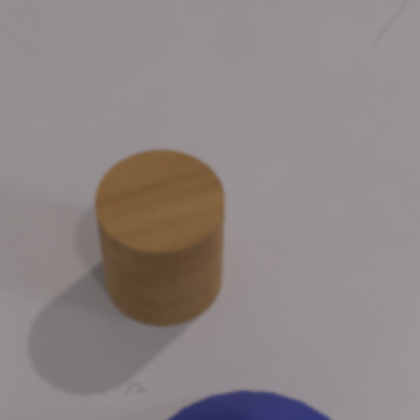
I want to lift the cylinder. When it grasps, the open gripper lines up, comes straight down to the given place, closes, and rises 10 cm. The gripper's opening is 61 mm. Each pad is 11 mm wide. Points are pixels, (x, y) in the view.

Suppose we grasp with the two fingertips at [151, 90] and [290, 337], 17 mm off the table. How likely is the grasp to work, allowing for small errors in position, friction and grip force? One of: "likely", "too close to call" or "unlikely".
too close to call
